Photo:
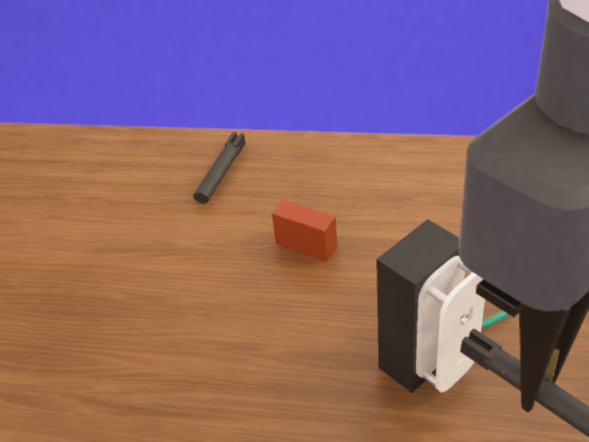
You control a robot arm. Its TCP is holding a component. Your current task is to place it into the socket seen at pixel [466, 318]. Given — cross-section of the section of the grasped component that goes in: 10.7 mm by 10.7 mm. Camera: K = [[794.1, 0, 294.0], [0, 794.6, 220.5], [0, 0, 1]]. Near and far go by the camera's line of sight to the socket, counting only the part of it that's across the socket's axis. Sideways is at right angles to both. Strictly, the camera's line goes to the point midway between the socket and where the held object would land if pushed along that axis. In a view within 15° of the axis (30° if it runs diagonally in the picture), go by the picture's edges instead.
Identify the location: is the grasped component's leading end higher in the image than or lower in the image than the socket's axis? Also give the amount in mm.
9.8 mm lower
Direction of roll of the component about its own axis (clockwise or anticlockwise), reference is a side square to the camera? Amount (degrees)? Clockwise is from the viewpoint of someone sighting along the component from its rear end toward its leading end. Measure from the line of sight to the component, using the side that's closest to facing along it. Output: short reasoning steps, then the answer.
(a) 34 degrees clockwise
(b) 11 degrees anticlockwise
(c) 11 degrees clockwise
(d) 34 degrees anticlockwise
Across its leading end, its midline runs from (460, 345) to (472, 334)
Square to the camera, that would run from (461, 347) to (471, 331)
So it's rolled about 34° clockwise
=> a
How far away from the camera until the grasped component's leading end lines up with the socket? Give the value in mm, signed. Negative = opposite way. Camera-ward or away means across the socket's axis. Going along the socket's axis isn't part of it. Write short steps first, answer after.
Leading end at (466, 339), socket at (466, 318)
Gap along the axis ≈ 11.2 mm
Pushed straight in, it lands at (450, 328)
Its miss has a component of 7.5 px nearer to the camera
Scale that way ≈ 0.67 px/mm
Offset = 7.5 / 0.67 = 11.2 mm
=> +11.2
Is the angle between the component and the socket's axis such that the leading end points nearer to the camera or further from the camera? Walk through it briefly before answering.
Leading end at (466, 339)
50 mm back along its center line: (548, 394)
If it were straight, that would be at (546, 394)
The difference has a component of 1.8 px further from the camera
At about 0.5 px/mm, that's 1.8 / 0.5 = 3.6 mm
Its rear end leans asin(3.6 / 50) = 4° that way, so its leading end points nearer to the camera
=> Nearer
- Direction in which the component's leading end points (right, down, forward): [-0.71, -0.48, 0.51]
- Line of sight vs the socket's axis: 69 degrees
